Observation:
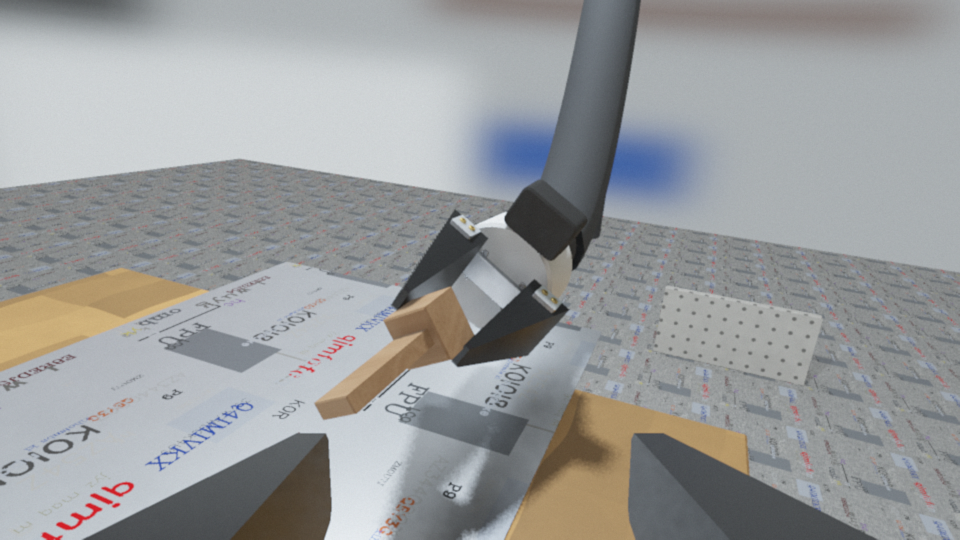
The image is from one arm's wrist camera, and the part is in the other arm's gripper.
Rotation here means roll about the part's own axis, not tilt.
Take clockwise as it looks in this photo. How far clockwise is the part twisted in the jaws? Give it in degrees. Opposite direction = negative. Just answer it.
29
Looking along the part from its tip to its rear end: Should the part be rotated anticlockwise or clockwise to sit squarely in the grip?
anticlockwise
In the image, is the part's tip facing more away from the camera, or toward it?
toward
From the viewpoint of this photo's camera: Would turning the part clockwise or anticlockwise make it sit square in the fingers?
anticlockwise
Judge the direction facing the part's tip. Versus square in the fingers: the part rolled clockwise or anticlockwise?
clockwise
